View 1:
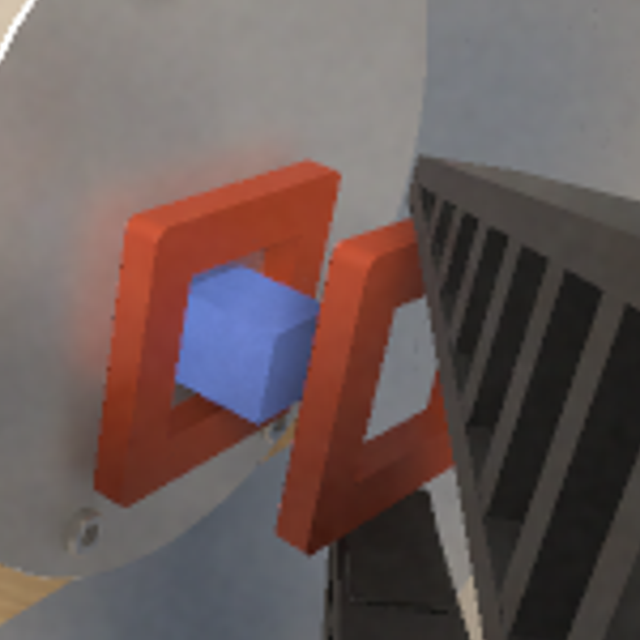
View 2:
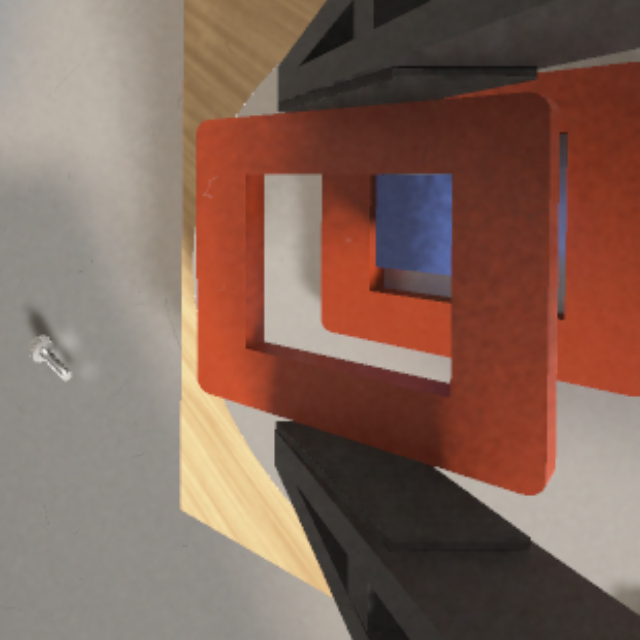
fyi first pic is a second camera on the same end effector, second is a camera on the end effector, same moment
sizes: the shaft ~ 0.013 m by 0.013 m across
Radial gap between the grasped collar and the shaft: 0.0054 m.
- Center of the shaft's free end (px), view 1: (295, 365)
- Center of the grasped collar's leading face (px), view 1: (396, 355)
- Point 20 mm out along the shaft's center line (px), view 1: (427, 431)
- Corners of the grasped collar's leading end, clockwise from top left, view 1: (331, 241), (513, 181), (443, 438), (271, 540)
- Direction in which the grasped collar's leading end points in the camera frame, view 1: [-0.75, -0.42, 0.51]
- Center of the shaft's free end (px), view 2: (427, 223)
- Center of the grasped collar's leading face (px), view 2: (352, 268)
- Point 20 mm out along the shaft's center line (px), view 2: (353, 231)
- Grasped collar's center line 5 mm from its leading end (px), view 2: (335, 272)
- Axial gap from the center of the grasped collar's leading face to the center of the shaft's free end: 11.6 mm
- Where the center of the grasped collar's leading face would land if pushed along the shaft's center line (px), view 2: (393, 260)
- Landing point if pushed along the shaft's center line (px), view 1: (320, 320)

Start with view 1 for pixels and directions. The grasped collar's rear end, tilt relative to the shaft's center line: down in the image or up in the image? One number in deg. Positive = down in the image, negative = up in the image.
1

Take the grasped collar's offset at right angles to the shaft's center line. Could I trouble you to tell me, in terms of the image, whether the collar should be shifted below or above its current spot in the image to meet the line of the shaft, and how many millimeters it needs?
Below, 6.7 mm

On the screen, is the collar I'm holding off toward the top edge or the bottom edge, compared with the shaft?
top

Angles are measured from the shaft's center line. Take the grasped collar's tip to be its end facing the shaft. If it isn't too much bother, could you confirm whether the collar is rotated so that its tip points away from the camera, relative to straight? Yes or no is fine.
Yes

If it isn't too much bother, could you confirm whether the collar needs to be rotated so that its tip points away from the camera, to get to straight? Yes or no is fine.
No

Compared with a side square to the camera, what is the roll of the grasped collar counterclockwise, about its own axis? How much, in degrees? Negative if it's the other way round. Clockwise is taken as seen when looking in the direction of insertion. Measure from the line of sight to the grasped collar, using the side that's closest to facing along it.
29

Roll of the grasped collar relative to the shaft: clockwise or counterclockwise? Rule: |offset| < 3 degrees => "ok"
ok

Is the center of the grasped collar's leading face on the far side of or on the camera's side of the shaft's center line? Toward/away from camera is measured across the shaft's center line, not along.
Far side

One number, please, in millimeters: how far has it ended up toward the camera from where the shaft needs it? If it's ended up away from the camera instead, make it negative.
-0.9 mm

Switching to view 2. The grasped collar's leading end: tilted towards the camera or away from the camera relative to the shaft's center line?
Away

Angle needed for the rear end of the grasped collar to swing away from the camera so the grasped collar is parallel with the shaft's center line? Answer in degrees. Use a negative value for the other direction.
4

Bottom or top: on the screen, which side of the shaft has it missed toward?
bottom

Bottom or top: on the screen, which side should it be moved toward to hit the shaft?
top
